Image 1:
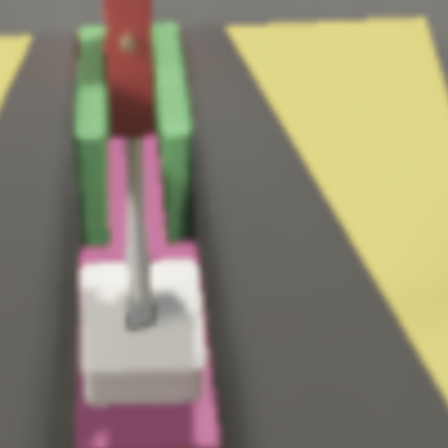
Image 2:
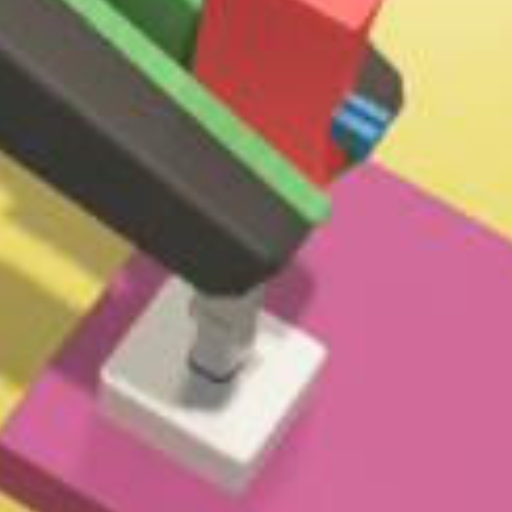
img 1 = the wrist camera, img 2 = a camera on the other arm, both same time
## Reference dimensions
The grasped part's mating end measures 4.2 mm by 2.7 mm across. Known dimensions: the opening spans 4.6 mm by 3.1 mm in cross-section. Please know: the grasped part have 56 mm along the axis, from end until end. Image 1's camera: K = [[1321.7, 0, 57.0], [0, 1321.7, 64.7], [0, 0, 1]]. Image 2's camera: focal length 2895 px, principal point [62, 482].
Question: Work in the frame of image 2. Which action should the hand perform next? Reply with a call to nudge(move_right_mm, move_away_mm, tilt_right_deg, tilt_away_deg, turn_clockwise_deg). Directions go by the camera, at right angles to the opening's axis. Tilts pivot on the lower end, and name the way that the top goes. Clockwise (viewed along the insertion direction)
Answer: nudge(0.0, 0.0, 0, 0, 0)
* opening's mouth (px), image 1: [141, 312]
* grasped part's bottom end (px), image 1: [141, 312]
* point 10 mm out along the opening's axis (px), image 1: [138, 256]
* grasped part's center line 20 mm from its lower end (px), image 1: [135, 192]
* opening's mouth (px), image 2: [213, 360]
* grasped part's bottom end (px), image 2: [213, 359]
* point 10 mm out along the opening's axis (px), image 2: [225, 302]
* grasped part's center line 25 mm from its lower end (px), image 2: [245, 206]
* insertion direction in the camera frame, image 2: [-0.05, 0.42, 0.90]
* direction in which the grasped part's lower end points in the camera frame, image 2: [-0.05, 0.42, 0.90]
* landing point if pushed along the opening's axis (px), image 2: [213, 360]
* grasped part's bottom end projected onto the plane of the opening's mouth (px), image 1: [141, 312]
